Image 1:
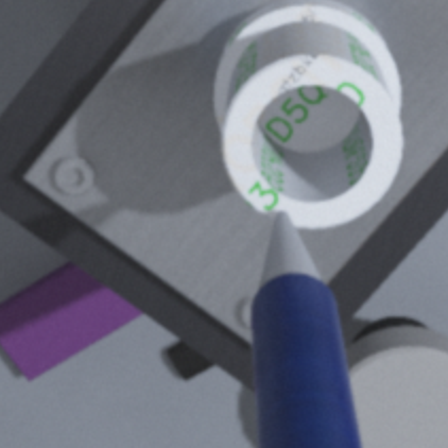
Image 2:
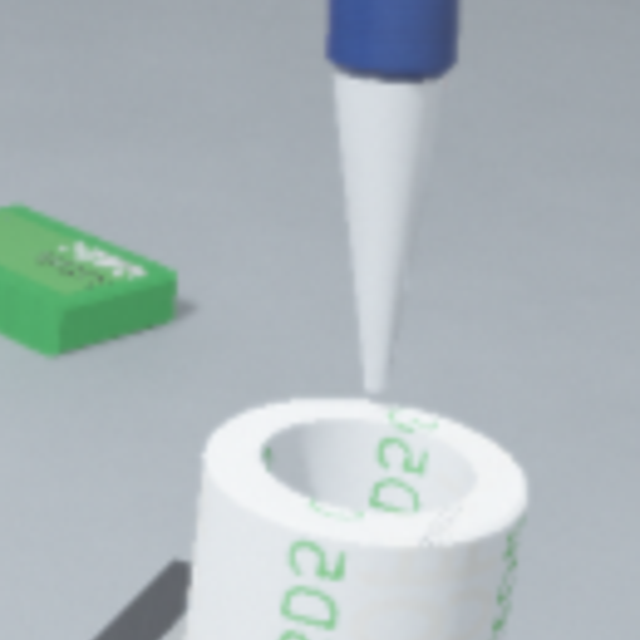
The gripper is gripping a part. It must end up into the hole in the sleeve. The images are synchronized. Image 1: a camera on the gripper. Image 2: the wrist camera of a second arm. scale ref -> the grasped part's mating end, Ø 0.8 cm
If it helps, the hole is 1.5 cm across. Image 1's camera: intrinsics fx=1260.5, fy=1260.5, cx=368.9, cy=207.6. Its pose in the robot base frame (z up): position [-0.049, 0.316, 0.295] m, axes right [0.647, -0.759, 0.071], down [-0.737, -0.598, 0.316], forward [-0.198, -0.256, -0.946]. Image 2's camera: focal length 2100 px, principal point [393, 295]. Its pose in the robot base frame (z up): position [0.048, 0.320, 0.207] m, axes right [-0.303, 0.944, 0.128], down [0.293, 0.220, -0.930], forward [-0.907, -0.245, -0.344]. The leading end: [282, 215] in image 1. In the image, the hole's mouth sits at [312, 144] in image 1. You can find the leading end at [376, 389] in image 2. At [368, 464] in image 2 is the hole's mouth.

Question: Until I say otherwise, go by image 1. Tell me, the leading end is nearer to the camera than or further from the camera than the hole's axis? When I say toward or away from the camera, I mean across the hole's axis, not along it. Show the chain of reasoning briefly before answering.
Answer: Image 1: leading end at [282, 215], hole at [312, 144]
Image 2: leading end at [376, 389], hole at [368, 464]
Let g be the gap along the axis, d the offset away from image 1's camera, and s the offset to the right in image 1
s ≈ -4.2 mm
In image 1 it looks 8.3 mm out along the axis: 0.27 g + 0.96 d + 0.05 s = 8.3
In image 2 it looks 5.4 mm out along the axis: 0.91 g + 0.37 d - 0.19 s = 5.4
Solving: g = 1.6 mm, d = 8.4 mm
Answer: Further

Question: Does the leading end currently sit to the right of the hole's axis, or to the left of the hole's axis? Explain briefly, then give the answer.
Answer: Leading end at [282, 215], hole at [312, 144]
Gap along the axis ≈ 1.6 mm
Pushed straight in, it lands at [282, 211]
Its miss has a component of 34.0 px to the left
Scale that way ≈ 8.14 px/mm
Offset = 34.0 / 8.14 = 4.2 mm
Answer: Left

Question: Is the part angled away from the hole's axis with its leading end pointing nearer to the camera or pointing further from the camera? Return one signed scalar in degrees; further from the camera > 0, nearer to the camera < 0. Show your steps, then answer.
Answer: If it were straight, the part would be seen about 19° from end-on
It's seen about 25° from end-on
Its back end leans 25 - 19 = 6° further from the camera, so its leading end points nearer to the camera
Answer: -6
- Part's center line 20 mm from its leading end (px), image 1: [291, 293]
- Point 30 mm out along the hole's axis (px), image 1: [320, 225]
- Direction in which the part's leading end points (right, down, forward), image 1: [-0.11, -0.42, 0.90]
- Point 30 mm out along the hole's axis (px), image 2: [426, 35]
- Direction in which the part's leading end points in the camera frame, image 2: [-0.05, 0.96, 0.27]
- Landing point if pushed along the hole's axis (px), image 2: [373, 409]

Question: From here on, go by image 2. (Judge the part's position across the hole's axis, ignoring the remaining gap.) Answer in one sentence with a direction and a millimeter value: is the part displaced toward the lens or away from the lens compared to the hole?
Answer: It is displaced 9.4 mm away from the lens.
